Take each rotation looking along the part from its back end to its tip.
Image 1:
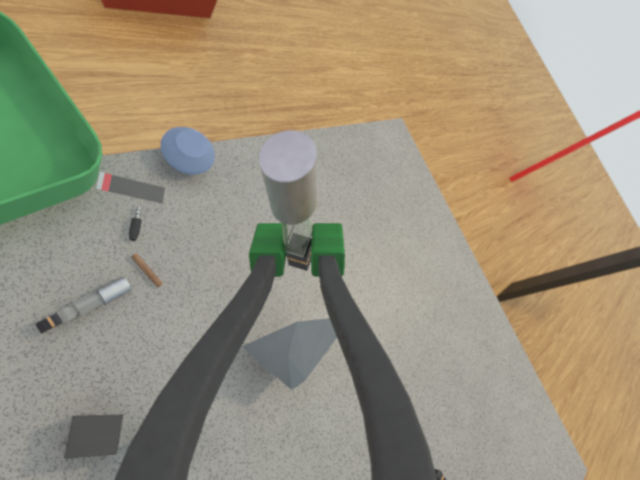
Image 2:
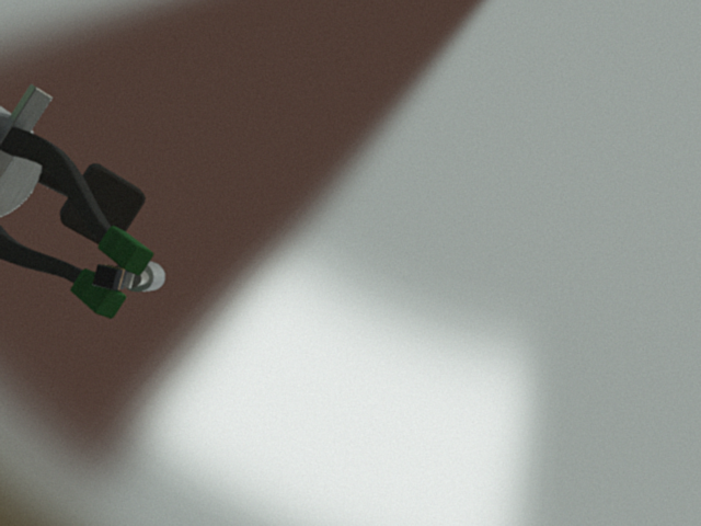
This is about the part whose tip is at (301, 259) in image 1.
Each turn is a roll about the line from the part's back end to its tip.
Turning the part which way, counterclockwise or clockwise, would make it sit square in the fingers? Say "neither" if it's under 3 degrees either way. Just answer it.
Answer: Counterclockwise
